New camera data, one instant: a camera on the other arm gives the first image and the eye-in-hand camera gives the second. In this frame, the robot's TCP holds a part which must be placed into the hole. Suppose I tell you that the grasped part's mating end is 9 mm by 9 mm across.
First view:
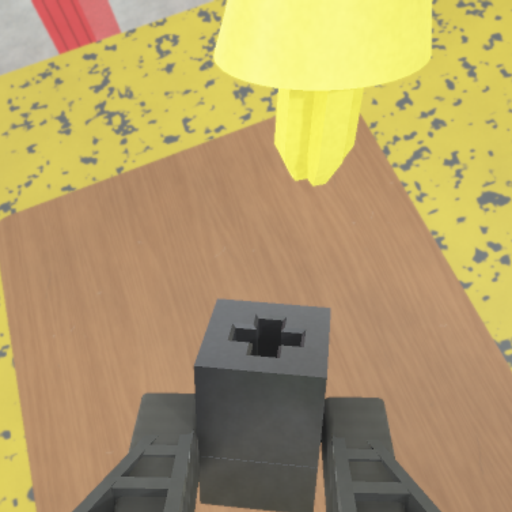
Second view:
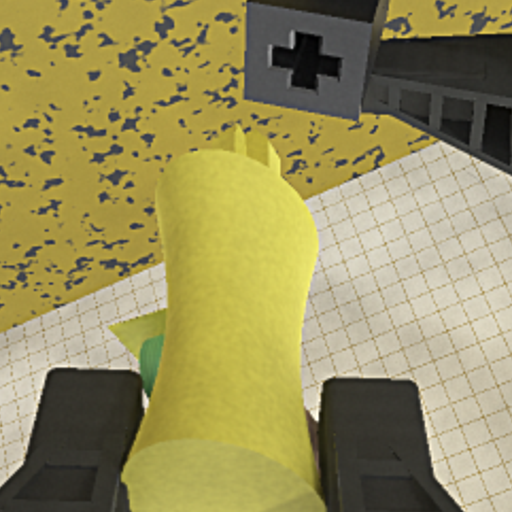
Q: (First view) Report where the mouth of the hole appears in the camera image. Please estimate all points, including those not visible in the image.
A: x=267, y=334
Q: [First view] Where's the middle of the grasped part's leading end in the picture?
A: x=310, y=173
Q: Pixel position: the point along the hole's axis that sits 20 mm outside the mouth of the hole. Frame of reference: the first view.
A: x=272, y=198
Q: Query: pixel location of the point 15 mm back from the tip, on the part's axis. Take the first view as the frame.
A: x=325, y=51
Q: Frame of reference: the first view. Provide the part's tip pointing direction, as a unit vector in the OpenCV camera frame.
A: [-0.06, 0.67, 0.74]
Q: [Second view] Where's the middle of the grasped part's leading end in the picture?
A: x=241, y=140
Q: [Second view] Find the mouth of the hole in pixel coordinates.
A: x=304, y=63
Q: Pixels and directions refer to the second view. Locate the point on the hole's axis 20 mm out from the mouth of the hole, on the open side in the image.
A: x=270, y=160
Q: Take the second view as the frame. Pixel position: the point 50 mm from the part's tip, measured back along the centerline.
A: x=228, y=508
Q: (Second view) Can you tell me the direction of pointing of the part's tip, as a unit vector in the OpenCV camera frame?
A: [0.02, -0.73, 0.68]
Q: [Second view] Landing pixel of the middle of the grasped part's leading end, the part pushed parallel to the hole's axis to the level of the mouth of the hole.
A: x=282, y=33
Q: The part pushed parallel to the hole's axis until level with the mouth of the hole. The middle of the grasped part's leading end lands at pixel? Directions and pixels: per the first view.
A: x=300, y=324
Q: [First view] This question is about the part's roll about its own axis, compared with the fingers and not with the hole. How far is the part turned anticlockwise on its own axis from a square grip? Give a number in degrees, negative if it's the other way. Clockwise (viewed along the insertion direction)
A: +28
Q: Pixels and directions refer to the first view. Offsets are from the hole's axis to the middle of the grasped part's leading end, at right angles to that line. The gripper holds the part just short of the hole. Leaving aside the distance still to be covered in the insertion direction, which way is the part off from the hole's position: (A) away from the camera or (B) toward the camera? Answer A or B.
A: A
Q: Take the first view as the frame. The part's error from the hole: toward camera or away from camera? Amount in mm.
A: Away from camera, 3.1 mm.
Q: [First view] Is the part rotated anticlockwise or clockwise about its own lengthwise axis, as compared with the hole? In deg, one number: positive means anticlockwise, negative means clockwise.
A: +28
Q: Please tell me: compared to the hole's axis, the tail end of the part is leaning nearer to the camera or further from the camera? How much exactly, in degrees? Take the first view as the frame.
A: Nearer, 14°
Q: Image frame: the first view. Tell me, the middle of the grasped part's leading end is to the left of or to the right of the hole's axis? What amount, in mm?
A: Right, 4.6 mm
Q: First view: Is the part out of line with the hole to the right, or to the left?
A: right
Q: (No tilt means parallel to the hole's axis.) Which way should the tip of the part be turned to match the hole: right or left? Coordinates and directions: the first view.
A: Right
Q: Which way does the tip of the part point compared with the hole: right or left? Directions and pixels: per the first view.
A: Left
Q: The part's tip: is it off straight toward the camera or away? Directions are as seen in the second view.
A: Away, by 6°.
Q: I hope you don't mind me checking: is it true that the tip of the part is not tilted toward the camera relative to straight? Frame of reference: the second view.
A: Yes
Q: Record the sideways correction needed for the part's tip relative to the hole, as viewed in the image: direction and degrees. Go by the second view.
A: Right, 12°
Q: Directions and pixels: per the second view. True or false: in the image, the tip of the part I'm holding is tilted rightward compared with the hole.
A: False
